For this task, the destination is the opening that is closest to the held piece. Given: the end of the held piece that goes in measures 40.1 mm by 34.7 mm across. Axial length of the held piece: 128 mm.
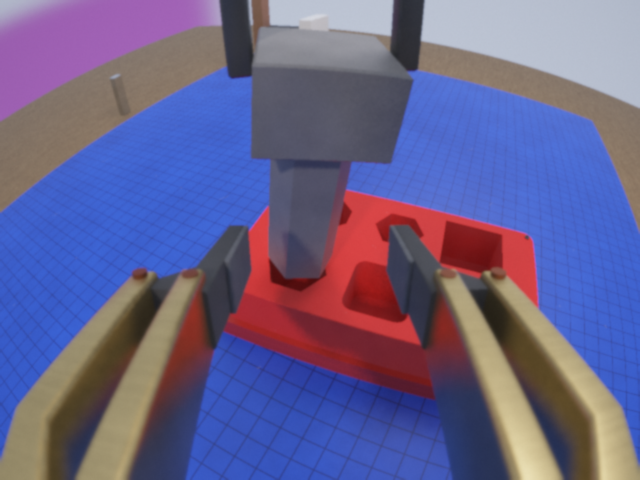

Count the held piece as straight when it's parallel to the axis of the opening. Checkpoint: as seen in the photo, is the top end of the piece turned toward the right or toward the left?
right
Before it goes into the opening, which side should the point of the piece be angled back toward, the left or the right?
It should be angled back toward the right.
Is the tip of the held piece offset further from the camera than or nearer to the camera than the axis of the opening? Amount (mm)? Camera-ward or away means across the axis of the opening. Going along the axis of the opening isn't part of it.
Further, 1.7 mm
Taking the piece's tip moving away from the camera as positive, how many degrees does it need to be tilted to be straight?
-3°
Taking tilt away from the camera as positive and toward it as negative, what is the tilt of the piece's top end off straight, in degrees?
-3°
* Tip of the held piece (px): (300, 255)
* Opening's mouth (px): (296, 266)
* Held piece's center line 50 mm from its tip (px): (307, 192)
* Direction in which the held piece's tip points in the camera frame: [-0.11, 0.70, 0.71]
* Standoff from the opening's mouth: 8.1 mm
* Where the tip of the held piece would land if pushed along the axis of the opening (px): (300, 264)
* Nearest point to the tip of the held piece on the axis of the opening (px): (296, 258)
